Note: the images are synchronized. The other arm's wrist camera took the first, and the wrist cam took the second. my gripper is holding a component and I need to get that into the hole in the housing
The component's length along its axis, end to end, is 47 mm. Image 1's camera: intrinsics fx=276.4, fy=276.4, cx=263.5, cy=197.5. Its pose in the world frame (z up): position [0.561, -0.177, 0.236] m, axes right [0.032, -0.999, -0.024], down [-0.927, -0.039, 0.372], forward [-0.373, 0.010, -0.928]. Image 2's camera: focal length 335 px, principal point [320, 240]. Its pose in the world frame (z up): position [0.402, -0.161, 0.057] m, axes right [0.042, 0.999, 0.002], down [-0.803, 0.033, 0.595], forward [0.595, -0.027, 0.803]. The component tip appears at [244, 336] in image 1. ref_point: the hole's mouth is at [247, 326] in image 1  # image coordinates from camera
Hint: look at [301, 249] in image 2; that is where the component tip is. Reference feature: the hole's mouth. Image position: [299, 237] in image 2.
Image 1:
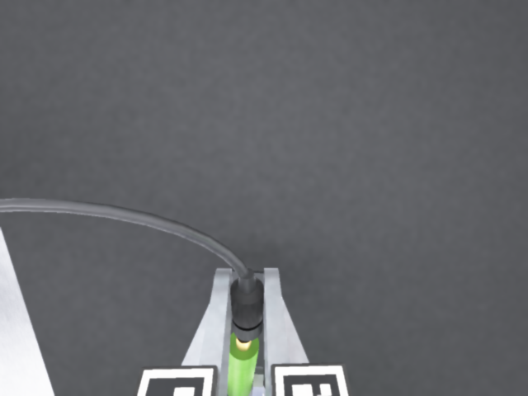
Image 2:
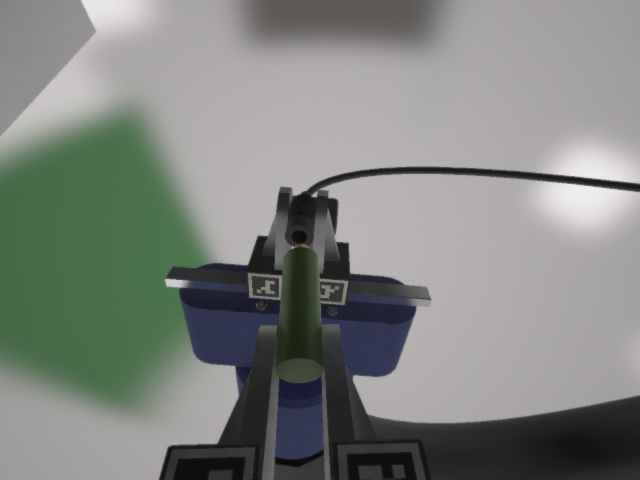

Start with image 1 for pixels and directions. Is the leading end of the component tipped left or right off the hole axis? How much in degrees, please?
4° right

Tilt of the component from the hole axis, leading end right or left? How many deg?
4° right

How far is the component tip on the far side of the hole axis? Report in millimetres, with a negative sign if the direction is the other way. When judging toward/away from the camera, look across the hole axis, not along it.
+0.2
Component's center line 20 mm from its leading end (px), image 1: [241, 360]
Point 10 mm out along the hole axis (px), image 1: [248, 340]
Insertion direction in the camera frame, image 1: [0.03, -0.81, -0.58]
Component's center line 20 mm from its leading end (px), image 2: [300, 291]
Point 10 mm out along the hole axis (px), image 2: [296, 254]
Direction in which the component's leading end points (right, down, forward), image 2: [-0.03, -0.64, 0.77]
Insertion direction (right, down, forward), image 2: [0.04, -0.64, 0.77]
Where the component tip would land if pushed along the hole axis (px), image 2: [303, 237]
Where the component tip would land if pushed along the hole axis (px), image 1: [244, 325]
